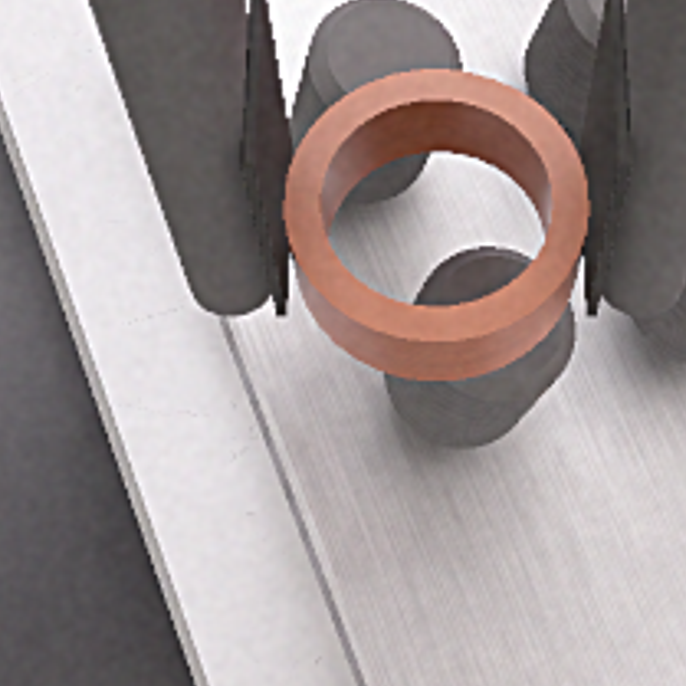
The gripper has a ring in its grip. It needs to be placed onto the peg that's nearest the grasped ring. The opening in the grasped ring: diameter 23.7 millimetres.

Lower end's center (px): [436, 248]
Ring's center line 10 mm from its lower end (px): [436, 206]
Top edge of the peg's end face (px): [500, 256]
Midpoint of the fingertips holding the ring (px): [436, 232]
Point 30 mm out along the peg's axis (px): [579, 209]
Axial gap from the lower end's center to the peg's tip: 7 mm
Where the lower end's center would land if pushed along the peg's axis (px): [423, 271]
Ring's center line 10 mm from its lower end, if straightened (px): [457, 211]
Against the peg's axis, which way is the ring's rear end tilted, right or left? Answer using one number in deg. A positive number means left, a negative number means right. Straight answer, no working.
+12
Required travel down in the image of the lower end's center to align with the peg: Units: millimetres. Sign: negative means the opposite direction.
+5
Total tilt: 12 degrees
